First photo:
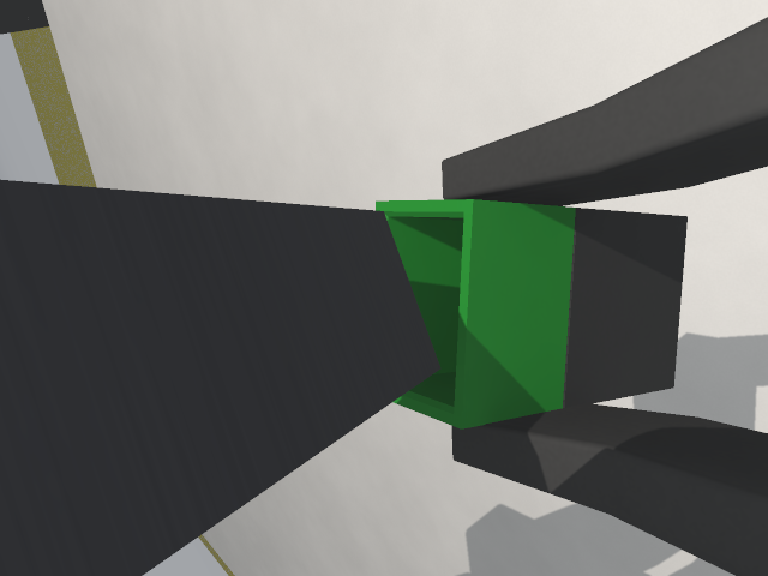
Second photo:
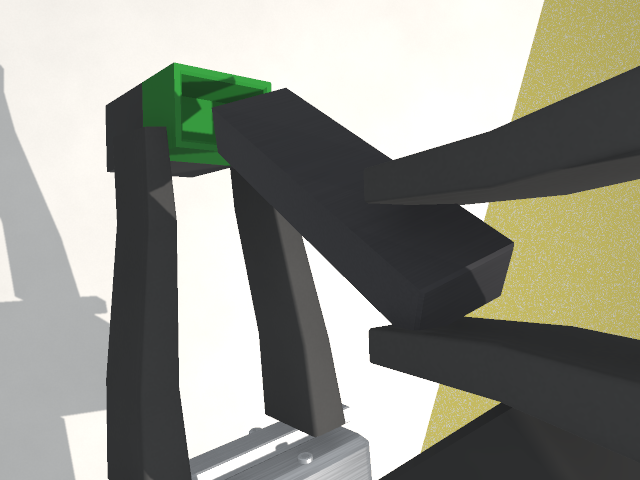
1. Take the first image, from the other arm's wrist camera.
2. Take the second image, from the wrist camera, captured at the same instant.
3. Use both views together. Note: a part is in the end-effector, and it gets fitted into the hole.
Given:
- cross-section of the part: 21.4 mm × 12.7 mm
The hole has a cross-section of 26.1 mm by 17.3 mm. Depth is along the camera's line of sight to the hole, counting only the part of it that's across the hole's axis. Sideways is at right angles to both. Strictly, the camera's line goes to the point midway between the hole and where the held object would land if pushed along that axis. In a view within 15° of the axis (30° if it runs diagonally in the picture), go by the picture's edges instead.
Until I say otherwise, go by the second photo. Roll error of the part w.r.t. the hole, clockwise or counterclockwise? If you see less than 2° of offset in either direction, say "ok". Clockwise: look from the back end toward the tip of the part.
Counterclockwise
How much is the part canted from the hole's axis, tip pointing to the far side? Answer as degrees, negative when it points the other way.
+16
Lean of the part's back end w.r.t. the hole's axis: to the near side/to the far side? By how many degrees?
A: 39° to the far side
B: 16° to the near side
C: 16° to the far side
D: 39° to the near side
B
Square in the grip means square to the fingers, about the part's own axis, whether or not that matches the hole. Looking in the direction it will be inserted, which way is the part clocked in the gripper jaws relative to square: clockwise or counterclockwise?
Counterclockwise
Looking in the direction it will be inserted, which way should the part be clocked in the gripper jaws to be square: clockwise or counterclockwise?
Clockwise
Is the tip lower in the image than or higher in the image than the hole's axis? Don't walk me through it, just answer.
Lower
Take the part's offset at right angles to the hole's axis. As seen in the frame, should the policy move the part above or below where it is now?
Above
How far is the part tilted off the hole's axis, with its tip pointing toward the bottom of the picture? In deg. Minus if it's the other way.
-30
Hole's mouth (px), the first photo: (415, 306)
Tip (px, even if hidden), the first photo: (371, 305)
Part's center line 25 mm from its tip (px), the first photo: (275, 331)
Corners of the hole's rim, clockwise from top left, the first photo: (384, 216), (460, 217), (450, 407), (377, 381)
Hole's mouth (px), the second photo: (226, 112)
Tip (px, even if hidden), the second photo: (251, 119)
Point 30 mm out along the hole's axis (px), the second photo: (291, 86)
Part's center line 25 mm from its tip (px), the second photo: (300, 159)
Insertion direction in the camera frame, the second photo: [-0.64, 0.03, 0.77]
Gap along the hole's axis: 10.6 mm
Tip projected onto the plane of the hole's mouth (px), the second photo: (230, 126)
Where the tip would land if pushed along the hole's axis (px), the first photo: (432, 302)
